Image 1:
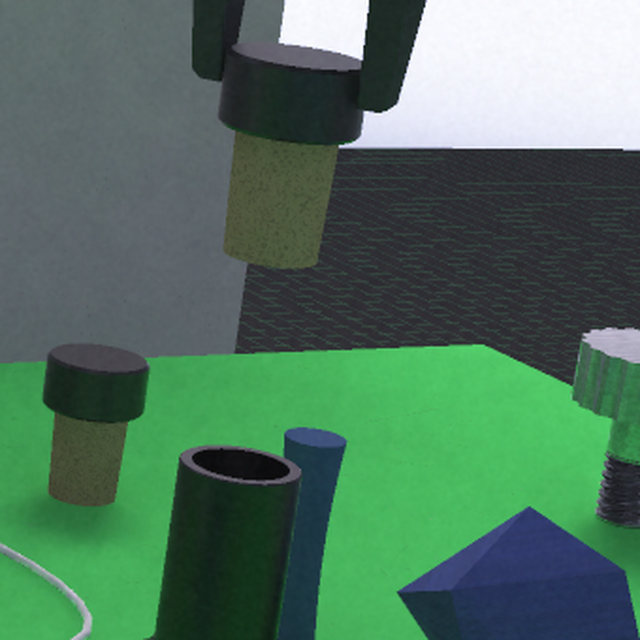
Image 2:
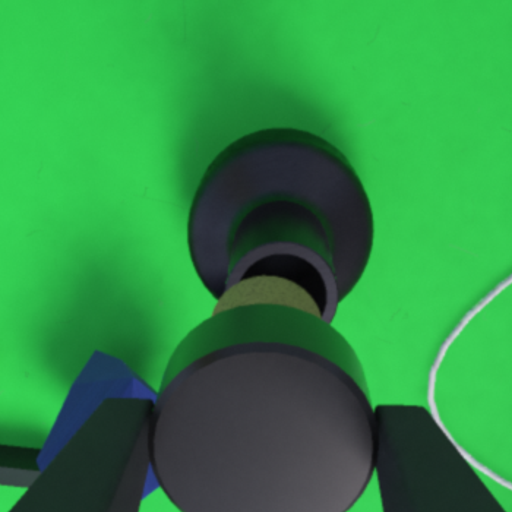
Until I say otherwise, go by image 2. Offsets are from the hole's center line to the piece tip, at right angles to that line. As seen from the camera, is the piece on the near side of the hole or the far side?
near
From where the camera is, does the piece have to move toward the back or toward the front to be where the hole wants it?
back
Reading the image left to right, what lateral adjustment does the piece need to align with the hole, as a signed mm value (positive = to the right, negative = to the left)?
+3.4 mm
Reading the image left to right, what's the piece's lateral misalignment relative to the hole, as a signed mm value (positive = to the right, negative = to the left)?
-3.4 mm
